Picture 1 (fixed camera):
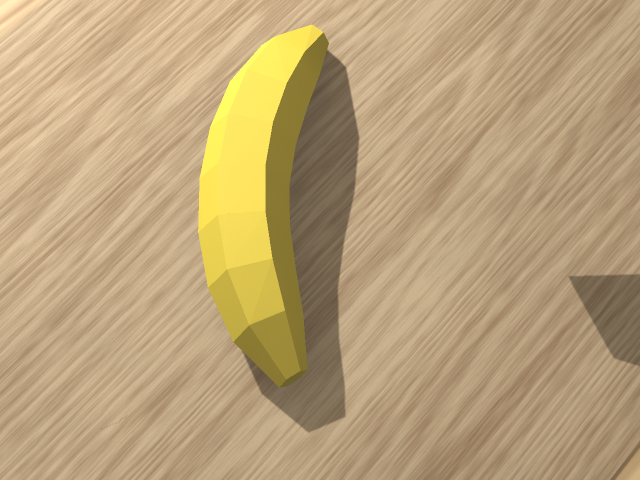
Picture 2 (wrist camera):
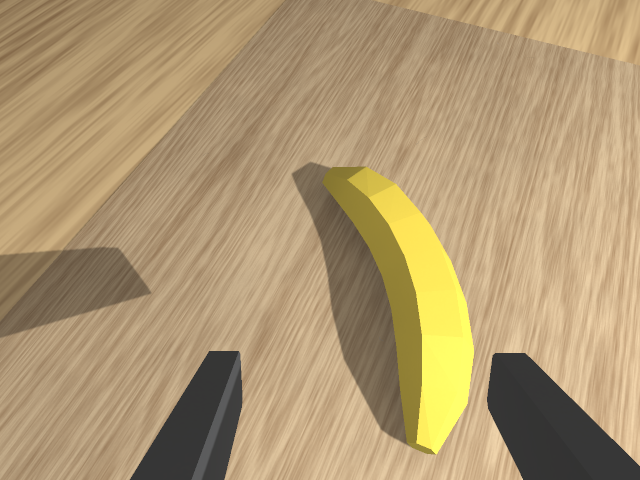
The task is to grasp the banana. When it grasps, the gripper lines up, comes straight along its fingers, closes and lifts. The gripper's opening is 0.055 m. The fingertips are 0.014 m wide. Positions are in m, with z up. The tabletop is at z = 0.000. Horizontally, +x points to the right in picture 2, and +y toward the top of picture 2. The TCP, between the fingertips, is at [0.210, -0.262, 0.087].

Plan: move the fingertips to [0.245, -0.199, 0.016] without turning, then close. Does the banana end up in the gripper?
Yes

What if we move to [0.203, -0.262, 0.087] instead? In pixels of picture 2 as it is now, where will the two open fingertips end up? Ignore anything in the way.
[205, 376] and [453, 377]

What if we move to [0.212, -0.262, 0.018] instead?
[274, 433] and [431, 434]

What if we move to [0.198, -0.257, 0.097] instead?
[178, 336] and [441, 338]
